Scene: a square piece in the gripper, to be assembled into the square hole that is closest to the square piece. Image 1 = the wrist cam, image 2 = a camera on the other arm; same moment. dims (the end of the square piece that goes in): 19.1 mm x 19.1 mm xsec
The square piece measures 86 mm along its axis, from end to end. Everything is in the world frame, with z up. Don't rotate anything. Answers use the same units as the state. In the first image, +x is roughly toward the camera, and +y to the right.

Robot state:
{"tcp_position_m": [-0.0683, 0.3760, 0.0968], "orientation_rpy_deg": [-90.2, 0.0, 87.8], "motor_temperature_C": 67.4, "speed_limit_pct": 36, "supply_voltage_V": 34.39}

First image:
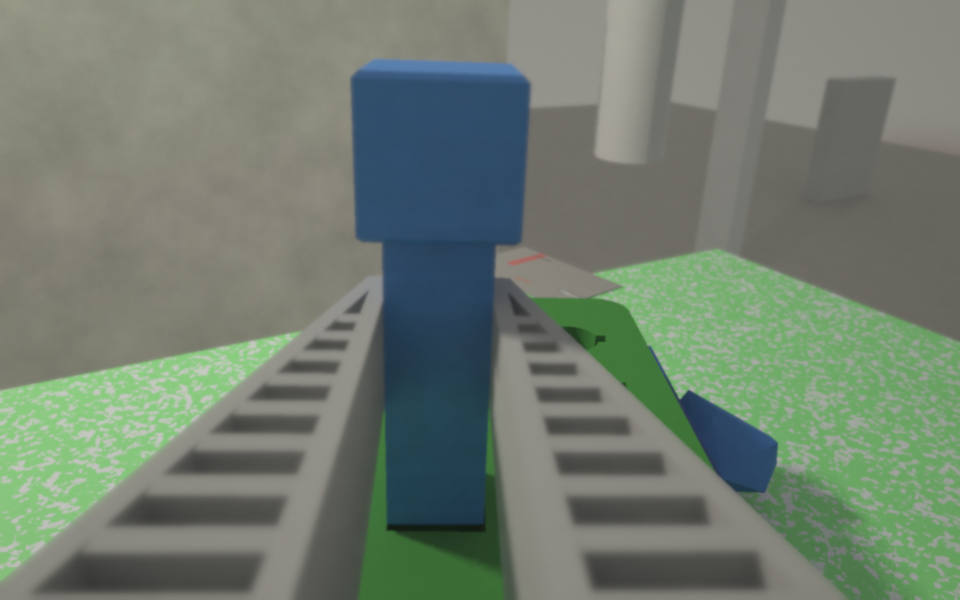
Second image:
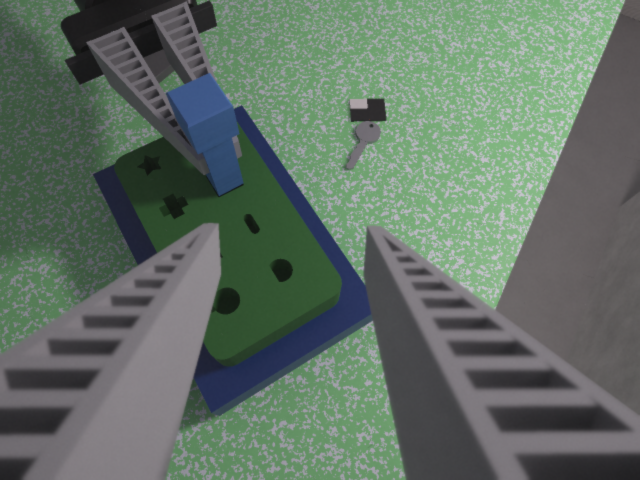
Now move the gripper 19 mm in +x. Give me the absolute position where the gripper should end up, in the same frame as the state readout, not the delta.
[-0.0493, 0.3760, 0.0968]
